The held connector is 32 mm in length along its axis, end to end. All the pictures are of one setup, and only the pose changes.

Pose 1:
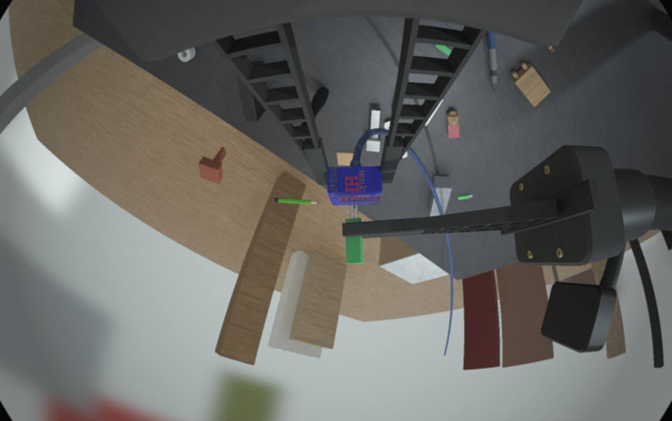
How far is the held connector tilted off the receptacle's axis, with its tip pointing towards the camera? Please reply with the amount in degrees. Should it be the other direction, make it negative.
+1

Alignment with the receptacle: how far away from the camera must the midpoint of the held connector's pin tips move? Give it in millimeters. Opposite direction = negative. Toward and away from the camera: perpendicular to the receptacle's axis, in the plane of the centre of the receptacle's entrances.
-1.0

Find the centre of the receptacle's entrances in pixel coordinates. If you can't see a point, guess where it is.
(356, 197)

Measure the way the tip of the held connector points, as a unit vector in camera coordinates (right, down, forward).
[-0.03, -0.98, 0.20]

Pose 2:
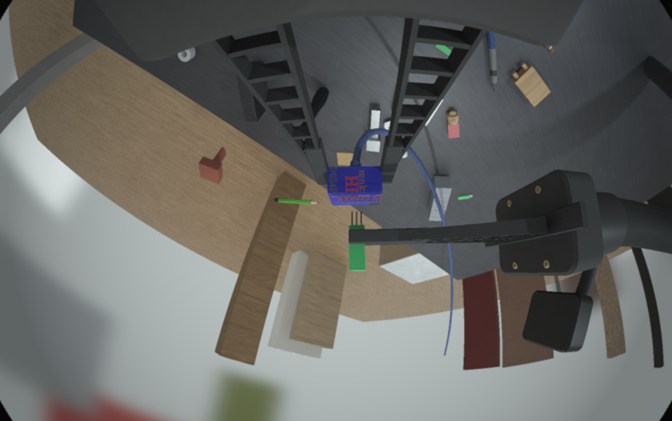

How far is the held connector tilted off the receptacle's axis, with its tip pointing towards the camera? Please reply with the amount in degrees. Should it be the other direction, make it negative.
0

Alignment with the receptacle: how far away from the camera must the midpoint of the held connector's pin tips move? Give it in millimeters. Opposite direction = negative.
0.0

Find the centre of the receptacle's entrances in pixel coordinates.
(356, 197)

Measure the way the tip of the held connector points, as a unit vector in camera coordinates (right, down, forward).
[0.00, -0.98, 0.21]

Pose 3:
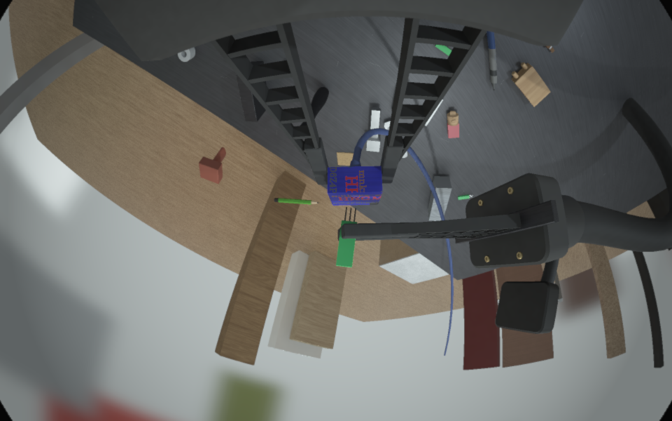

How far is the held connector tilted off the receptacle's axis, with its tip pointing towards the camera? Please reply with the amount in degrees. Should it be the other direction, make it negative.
0

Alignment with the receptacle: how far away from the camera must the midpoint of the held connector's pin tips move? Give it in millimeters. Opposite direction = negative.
+1.0

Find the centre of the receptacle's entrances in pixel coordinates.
(356, 197)

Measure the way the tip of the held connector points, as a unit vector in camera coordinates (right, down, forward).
[0.13, -0.97, 0.20]

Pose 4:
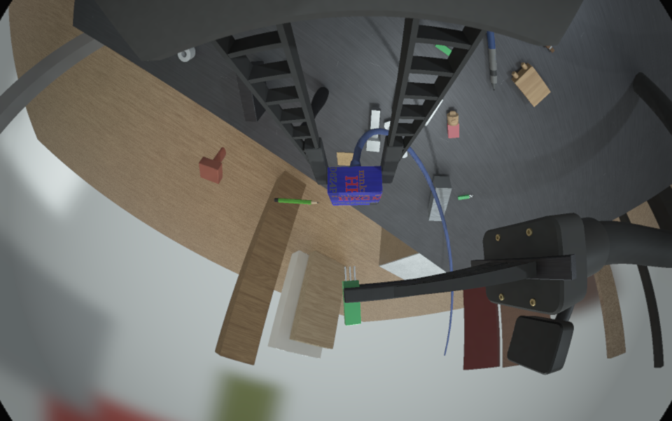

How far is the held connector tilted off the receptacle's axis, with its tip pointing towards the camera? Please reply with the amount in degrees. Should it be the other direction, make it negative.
+2

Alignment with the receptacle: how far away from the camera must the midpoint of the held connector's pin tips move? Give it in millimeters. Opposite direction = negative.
-0.1

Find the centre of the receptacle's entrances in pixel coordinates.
(356, 197)

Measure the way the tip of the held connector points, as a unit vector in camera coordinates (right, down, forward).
[-0.06, -0.98, 0.19]

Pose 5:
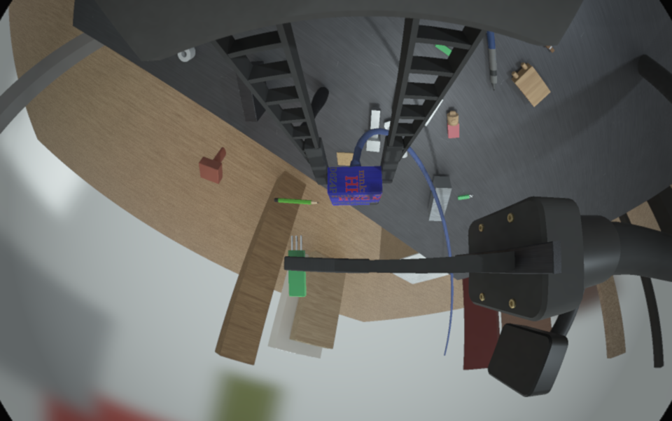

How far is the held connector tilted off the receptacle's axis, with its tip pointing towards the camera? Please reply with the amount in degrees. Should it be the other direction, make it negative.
+2

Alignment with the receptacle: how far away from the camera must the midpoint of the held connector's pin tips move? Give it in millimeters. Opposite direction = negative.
+2.3

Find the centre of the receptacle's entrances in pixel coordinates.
(356, 197)

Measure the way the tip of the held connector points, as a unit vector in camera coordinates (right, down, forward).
[-0.03, -0.98, 0.18]
